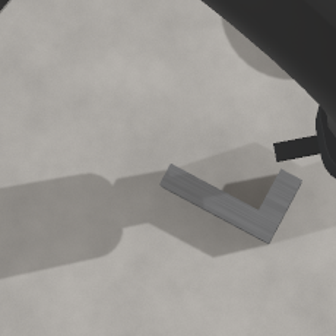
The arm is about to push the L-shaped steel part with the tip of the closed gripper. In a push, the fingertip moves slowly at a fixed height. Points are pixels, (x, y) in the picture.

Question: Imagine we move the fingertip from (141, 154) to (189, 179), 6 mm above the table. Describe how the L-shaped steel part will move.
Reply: It slides along with almost no turn.
